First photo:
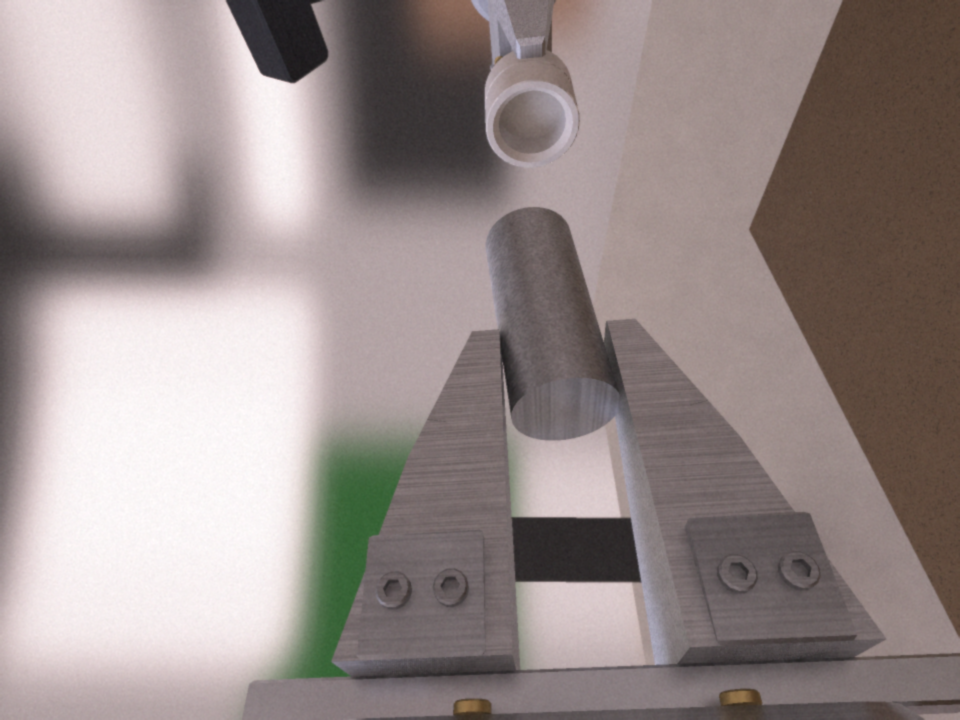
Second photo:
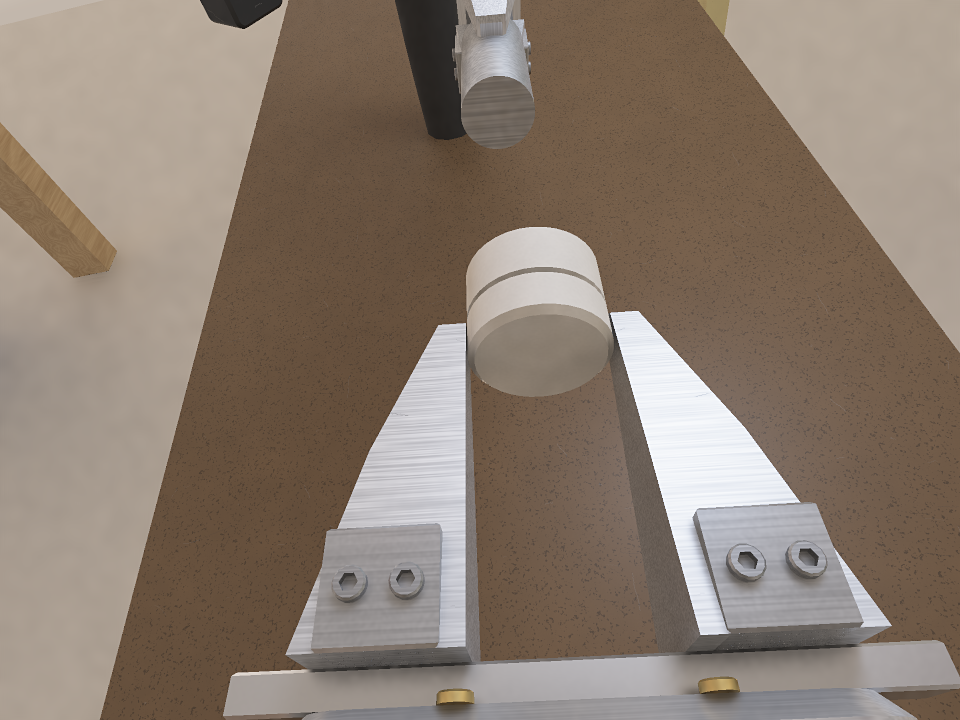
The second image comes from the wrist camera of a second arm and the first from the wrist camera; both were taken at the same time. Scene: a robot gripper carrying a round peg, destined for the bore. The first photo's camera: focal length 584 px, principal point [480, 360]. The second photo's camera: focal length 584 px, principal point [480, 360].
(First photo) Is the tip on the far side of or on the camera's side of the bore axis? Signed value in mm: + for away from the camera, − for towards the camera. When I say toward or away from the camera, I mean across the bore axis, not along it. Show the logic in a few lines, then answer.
The first photo: tip at [528, 242], bore at [532, 126]
The second photo: tip at [497, 114], bore at [531, 277]
Let g be the gap along the axis, d the offset away from the first photo's camera, and s the offset to the right in the first photo
s ≈ -5.0 mm
In the first photo it looks 26.6 mm out along the axis: 0.5 g + 0.87 d + 0.02 s = 26.6
In the second photo it looks 48.0 mm out along the axis: 0.7 g - 0.1 d - 0.7 s = 48.0
Solving: g = 62.8 mm, d = -5.4 mm
Answer: -5.4

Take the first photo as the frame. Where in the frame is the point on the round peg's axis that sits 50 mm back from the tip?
[564, 406]

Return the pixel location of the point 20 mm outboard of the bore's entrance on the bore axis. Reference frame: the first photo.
[537, 161]

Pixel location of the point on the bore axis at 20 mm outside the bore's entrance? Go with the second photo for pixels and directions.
[525, 221]

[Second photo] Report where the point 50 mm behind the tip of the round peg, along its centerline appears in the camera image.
[492, 48]

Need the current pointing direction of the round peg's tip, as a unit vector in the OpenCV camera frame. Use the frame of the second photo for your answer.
[0.02, 0.74, -0.67]

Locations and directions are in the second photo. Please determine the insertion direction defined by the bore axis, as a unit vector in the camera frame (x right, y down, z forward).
[0.03, 0.79, -0.61]

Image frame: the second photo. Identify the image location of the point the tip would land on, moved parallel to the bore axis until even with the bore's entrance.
[511, 261]

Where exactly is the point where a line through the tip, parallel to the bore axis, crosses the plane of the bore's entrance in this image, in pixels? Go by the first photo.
[515, 115]

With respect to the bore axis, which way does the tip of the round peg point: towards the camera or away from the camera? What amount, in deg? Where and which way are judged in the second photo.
Towards, 5 deg

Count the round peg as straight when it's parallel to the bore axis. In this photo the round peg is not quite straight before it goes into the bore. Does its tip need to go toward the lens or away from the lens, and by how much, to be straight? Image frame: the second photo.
Away from the lens, 5°
